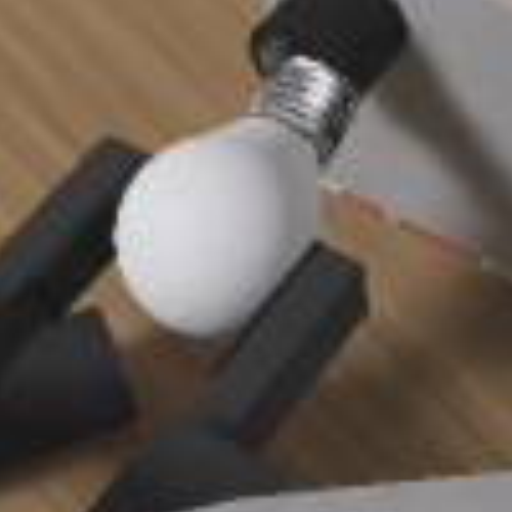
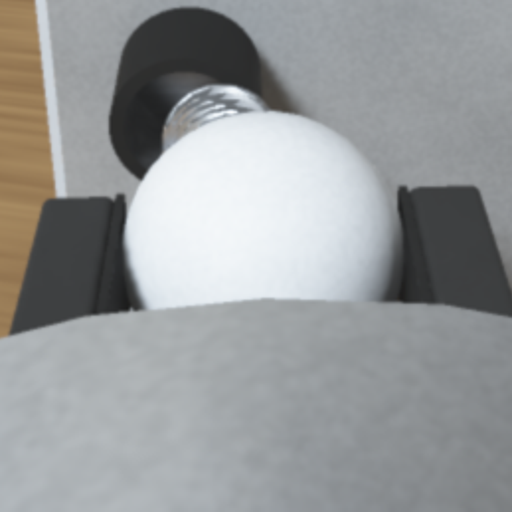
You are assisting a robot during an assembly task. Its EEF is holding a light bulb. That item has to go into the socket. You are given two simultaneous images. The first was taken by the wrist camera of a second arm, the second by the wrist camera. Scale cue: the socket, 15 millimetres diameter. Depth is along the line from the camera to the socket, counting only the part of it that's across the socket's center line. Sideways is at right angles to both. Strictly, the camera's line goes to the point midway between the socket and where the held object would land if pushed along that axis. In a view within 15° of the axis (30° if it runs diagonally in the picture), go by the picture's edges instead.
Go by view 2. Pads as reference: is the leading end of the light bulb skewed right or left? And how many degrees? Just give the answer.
left, 9°
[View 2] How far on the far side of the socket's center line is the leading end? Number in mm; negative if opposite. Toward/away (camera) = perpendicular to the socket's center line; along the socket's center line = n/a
0.0
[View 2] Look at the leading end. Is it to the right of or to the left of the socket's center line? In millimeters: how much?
right, 4.0 mm
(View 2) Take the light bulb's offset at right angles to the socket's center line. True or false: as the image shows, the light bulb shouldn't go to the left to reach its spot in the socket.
False
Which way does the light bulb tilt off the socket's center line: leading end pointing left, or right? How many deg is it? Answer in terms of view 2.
left, 9°
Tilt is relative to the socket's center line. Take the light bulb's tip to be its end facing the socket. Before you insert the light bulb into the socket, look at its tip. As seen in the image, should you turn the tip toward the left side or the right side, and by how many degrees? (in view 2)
The right side, 9 degrees
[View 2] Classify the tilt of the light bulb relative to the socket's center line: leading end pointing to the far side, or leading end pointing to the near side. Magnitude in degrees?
far side, 8°
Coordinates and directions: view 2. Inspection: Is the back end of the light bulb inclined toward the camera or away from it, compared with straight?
The back end is inclined 8° toward the camera.
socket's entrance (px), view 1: (300, 73)
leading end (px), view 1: (317, 93)
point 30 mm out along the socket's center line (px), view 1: (174, 216)
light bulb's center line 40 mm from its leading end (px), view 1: (186, 285)
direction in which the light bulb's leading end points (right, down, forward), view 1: [0.34, -0.61, 0.71]
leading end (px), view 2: (218, 136)
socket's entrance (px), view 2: (185, 128)
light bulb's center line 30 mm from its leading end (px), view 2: (262, 250)
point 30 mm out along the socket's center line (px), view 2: (173, 277)
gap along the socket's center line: 1.5 mm
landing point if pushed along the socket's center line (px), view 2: (218, 130)
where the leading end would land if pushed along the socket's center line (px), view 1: (322, 86)
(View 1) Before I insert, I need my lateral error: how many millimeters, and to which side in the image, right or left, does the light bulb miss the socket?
3.7 mm, right
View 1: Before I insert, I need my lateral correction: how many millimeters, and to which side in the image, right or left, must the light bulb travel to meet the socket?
3.7 mm, left
